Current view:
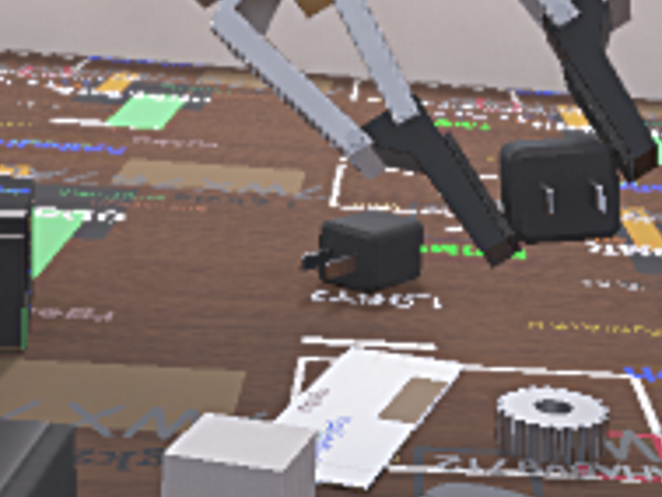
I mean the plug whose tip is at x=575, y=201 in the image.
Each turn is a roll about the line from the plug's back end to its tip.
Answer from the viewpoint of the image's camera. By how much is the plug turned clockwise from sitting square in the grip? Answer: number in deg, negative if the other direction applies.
27.8

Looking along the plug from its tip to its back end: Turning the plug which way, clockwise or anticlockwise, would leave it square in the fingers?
Anticlockwise

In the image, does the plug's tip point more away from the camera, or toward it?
Toward

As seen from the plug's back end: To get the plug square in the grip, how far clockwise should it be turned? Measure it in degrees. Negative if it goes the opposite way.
27.8
